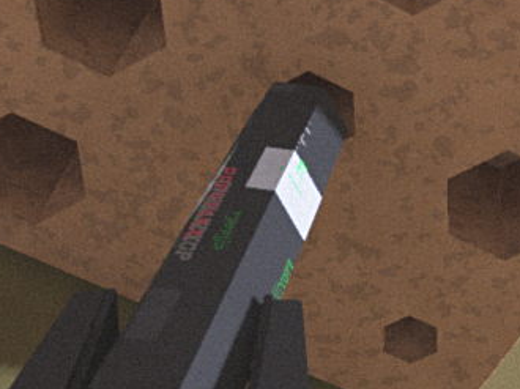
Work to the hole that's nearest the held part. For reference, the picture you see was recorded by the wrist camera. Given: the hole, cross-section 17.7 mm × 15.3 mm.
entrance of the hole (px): [310, 114]
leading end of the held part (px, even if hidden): [299, 121]
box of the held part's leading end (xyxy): [258, 84, 341, 157]
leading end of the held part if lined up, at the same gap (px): [304, 143]
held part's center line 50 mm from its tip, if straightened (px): [246, 352]
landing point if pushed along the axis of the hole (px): [306, 92]
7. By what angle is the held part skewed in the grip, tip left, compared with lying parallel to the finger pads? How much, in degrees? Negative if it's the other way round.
-9
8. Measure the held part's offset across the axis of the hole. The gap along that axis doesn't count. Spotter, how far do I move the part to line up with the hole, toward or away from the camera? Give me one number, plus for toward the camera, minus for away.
-4 mm
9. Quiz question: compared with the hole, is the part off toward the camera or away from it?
Toward it
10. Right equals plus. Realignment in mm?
2 mm
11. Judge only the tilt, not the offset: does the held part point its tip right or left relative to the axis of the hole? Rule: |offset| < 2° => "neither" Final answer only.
right
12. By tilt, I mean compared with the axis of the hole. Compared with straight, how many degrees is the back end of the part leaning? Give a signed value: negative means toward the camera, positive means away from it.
-3°
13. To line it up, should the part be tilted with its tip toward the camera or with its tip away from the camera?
Tilt it 3° with its tip toward the camera.
